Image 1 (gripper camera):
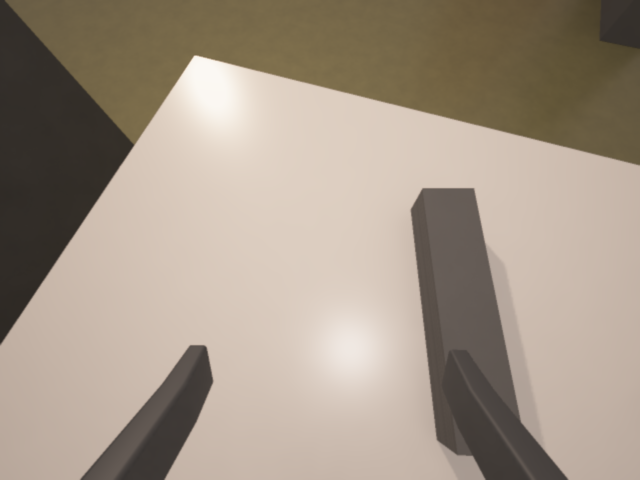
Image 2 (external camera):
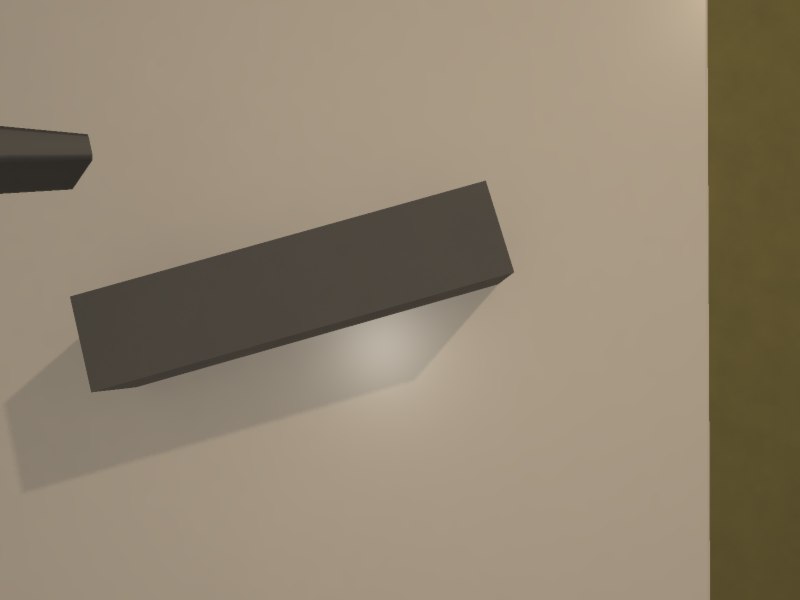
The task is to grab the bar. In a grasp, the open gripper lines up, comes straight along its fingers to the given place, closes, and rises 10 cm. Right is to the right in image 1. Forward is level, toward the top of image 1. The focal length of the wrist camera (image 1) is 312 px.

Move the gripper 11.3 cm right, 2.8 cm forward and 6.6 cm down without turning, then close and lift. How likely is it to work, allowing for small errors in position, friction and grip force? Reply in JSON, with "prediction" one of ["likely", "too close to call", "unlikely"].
{"prediction": "unlikely"}
